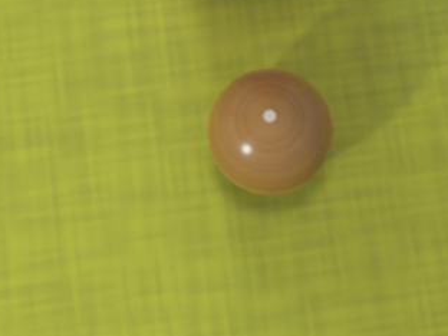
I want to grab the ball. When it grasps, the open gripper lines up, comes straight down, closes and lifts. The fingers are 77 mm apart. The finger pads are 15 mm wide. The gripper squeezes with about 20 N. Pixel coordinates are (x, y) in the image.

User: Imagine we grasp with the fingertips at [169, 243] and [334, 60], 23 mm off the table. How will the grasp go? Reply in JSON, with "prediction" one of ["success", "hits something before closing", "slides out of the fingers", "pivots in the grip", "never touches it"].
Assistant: {"prediction": "success"}
